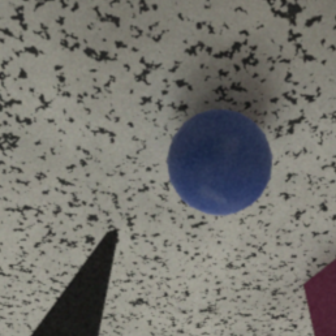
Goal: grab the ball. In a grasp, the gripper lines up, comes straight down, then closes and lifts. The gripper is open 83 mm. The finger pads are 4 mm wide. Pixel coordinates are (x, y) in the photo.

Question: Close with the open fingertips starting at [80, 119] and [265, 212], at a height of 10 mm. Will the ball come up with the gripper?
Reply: No.
